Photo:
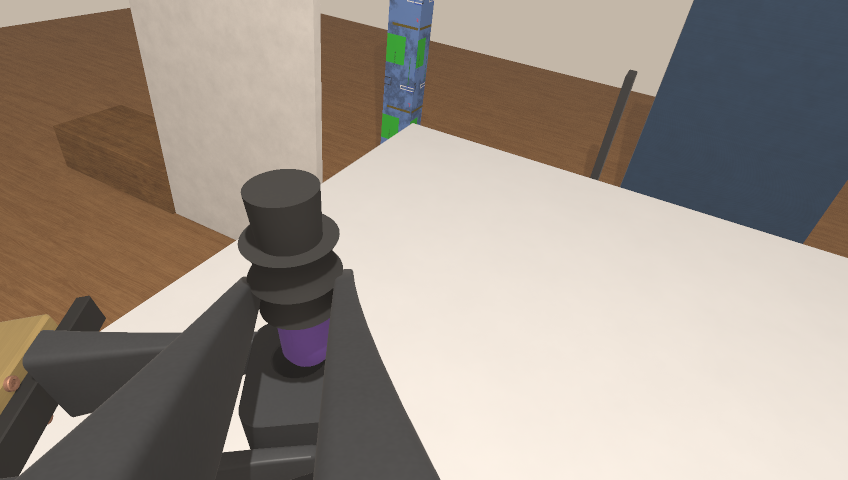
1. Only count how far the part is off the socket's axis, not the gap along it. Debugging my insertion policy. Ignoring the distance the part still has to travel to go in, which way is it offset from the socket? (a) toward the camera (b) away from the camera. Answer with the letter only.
a
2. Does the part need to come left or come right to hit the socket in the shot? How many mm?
Left, 2.8 mm
